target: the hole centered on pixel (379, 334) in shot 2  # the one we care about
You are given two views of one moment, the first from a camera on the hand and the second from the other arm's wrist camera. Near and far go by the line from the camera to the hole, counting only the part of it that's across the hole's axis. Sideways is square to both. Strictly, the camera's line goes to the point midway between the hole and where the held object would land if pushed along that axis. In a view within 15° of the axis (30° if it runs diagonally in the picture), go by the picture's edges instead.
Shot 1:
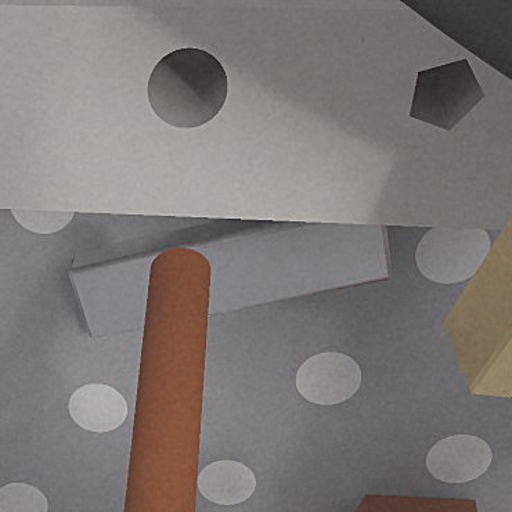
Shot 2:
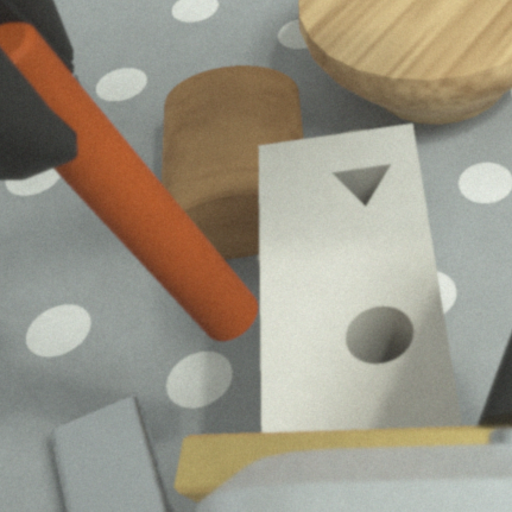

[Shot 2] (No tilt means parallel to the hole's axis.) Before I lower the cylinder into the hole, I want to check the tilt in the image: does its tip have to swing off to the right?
No

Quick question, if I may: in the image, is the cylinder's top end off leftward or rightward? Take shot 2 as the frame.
It is off 14.4° leftward.
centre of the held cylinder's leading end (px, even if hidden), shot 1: (180, 267)
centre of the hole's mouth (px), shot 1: (187, 89)
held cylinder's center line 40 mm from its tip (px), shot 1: (160, 494)
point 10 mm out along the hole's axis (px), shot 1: (182, 117)
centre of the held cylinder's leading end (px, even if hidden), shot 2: (233, 318)
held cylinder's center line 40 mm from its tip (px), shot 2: (87, 150)
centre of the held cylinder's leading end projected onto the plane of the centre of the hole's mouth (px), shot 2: (248, 363)
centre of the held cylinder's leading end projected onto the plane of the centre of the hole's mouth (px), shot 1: (185, 228)
